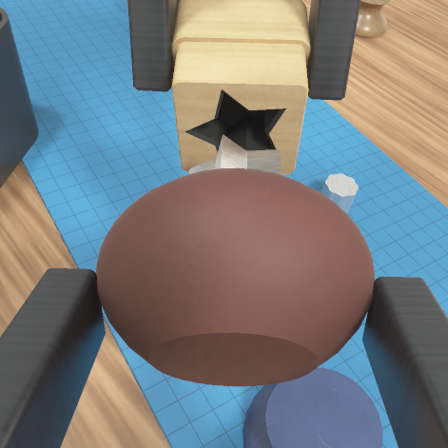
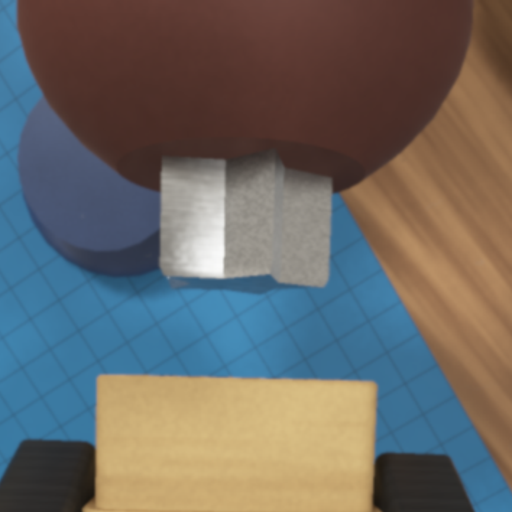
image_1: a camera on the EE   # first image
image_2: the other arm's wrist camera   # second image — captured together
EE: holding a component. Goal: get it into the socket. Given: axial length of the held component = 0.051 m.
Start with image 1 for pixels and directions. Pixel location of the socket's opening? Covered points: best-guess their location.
(238, 133)

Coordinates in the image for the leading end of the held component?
(238, 168)

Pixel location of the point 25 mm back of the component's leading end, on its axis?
(235, 252)

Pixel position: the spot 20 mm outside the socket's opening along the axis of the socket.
(237, 191)

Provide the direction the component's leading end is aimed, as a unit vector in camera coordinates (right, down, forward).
[0.02, -0.85, 0.53]

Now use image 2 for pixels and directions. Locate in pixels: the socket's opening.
(235, 377)

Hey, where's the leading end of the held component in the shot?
(238, 284)

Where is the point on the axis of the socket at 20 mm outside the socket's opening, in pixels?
(239, 228)

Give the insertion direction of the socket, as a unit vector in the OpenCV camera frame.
[-0.03, 1.00, 0.08]

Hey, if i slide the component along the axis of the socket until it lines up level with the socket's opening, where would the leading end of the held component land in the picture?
(235, 377)

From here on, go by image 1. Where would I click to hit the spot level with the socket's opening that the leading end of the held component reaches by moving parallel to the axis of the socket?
(238, 133)

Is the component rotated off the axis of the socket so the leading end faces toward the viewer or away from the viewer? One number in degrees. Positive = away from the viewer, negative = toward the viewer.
0
